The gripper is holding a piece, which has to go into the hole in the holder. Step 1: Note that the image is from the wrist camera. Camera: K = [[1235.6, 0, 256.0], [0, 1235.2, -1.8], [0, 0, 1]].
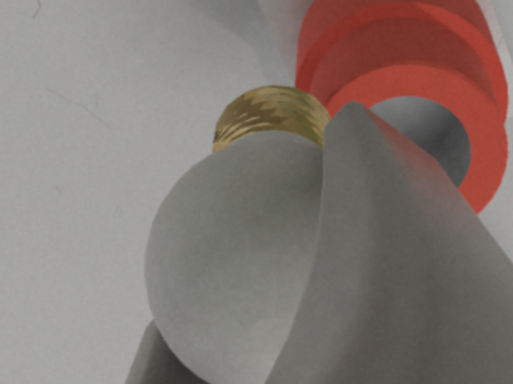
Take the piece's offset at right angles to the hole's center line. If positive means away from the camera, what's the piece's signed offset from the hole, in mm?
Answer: -4.4 mm
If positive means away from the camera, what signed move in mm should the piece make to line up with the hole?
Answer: +4.4 mm
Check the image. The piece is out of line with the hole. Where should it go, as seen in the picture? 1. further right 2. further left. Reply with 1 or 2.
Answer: 1
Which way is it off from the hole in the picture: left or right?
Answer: Left
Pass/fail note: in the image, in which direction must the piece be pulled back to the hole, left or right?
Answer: Right
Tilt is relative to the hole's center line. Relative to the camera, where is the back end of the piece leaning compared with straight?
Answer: Toward the camera
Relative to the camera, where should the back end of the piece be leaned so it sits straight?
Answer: Away from the camera
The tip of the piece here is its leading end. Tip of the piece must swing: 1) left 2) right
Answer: 2
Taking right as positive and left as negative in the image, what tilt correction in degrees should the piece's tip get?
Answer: 2°
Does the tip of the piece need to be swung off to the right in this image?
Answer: Yes.
